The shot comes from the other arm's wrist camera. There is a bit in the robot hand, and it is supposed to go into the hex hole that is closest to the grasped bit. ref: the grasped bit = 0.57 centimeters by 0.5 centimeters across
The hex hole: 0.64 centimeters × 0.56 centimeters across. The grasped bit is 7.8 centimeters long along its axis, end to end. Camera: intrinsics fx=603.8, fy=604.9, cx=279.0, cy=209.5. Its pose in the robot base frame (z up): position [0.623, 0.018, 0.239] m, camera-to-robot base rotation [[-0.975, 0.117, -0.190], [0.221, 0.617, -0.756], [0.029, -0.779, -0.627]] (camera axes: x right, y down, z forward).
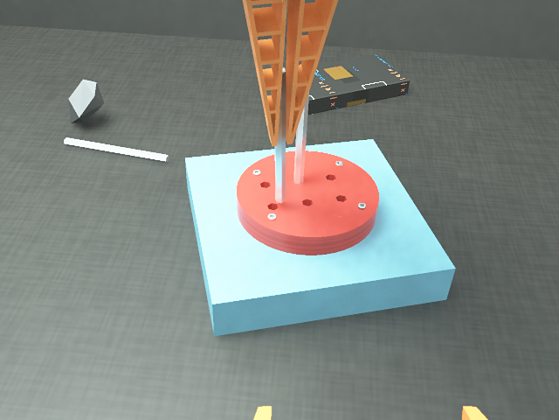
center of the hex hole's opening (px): (273, 206)
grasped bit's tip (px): (280, 200)
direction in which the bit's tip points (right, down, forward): [0.00, 0.74, 0.67]
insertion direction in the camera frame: [-0.03, 0.78, 0.63]
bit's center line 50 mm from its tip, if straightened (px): (283, 118)
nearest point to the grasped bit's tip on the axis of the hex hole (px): (273, 200)
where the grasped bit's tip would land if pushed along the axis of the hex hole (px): (280, 206)
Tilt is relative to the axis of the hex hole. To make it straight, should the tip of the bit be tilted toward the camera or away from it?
The tip should be tilted 3° toward the camera.
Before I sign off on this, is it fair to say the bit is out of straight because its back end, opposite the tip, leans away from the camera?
No
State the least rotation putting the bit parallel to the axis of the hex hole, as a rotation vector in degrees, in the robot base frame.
[3, -3, 0]
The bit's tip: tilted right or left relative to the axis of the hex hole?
right
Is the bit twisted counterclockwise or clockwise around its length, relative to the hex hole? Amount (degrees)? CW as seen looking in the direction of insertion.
Hard to tell from this view: somewhere between 9° clockwise and 27° counterclockwise. I'd look again from closer, or from another side.
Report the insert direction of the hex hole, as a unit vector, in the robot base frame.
[0.00, 0.00, -1.00]
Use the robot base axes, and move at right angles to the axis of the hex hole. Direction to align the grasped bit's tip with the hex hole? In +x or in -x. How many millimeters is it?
+x, 3.9 mm
